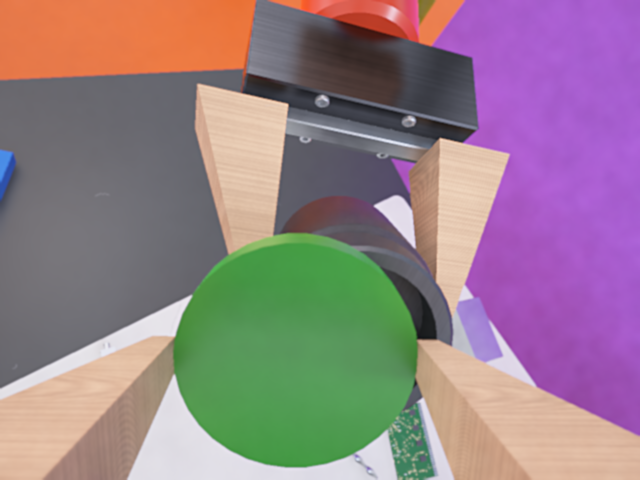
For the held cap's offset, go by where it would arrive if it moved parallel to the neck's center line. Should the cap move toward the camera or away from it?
away

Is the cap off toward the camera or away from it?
toward

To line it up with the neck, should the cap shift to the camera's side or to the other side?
the other side

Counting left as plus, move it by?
-16.4 mm

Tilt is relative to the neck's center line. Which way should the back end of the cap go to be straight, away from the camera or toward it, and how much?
Away from the camera, 1.5 degrees.

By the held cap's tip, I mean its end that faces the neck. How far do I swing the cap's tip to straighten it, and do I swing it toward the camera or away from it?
1.5°, toward the camera

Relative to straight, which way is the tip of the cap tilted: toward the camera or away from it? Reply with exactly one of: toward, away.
away
